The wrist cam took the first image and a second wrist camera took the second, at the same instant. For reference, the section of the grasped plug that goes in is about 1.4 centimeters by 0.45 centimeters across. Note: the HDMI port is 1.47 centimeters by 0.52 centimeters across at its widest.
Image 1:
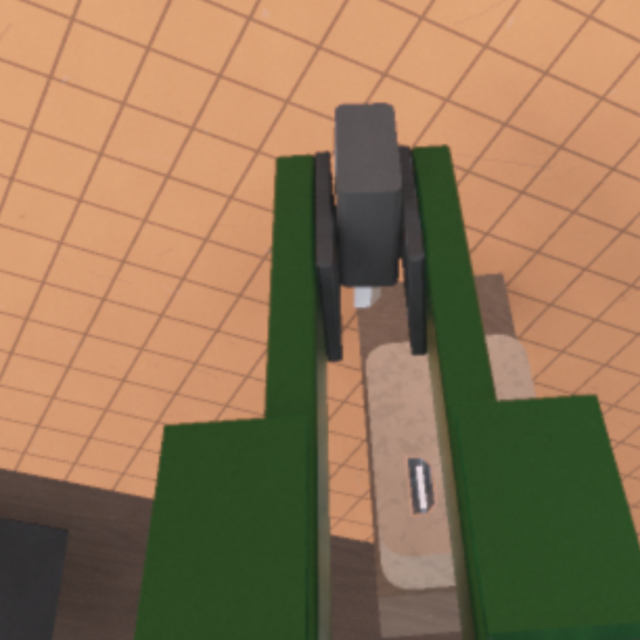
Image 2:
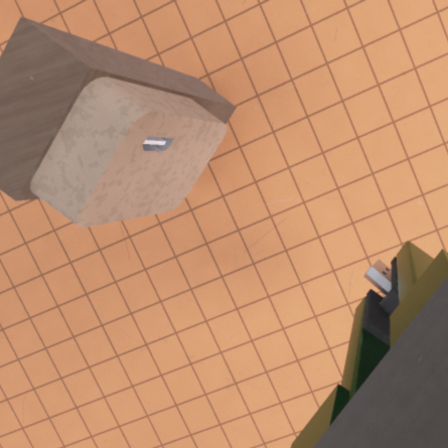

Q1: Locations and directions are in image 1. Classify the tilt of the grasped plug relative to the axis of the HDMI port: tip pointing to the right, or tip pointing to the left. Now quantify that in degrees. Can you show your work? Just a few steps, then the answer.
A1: Tip at (365,275)
30 mm back along its center line: (367,153)
If it were straight, that would be at (356,143)
The difference has a component of 10.9 px to the right
At about 6.57 px/mm, that's 10.9 / 6.57 = 1.7 mm
Its back end leans asin(1.7 / 30) = 3° that way, so its tip points to the left
=> Left, 3°

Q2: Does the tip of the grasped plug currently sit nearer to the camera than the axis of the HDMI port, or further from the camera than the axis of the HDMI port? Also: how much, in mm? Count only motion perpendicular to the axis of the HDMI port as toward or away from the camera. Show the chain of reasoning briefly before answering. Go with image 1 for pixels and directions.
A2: Image 1: tip at (365,275), HDMI port at (421,485)
Image 2: tip at (370,267), HDMI port at (157,144)
Let g be the gap along the axis, d the offset away from image 1's camera, and s the offset to the right in image 1
s ≈ -9.1 mm
In image 1 it looks 35.9 mm out along the axis: 0.51 g + 0.86 d + 0.03 s = 35.9
In image 2 it looks 66.2 mm out along the axis: 0.91 g + 0.41 d + 0.11 s = 66.2
Solving: g = 74.9 mm, d = -2.4 mm
=> Nearer, 2.4 mm

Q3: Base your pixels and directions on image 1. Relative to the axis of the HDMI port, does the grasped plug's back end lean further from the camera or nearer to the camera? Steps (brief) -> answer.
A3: Tip at (365,275)
30 mm back along its center line: (367,153)
If it were straight, that would be at (356,143)
The difference has a component of 9.9 px nearer to the camera
At about 4.27 px/mm, that's 9.9 / 4.27 = 2.3 mm
Its back end leans asin(2.3 / 30) = 4° that way, so its tip points further from the camera
=> Nearer
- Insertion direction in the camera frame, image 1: [0.04, 0.68, 0.73]
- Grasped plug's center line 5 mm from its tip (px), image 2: (383,278)
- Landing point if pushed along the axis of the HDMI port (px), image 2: (168,118)
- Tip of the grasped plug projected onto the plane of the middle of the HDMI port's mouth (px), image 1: (382,497)
